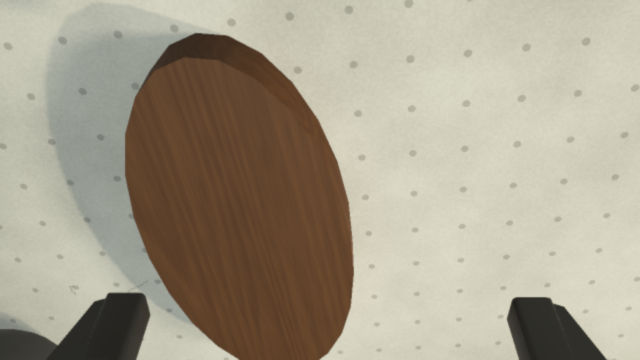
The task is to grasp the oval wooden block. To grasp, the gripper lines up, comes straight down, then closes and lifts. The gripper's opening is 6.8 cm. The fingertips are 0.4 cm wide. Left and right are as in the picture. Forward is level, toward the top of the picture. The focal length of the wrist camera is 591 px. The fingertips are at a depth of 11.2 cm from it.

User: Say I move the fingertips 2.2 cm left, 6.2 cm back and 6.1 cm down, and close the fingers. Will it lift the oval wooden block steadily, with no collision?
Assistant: Yes

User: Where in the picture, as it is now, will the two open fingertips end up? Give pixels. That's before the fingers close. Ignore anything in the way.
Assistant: (161, 288) and (364, 291)

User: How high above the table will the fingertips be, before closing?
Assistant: 0.6 cm
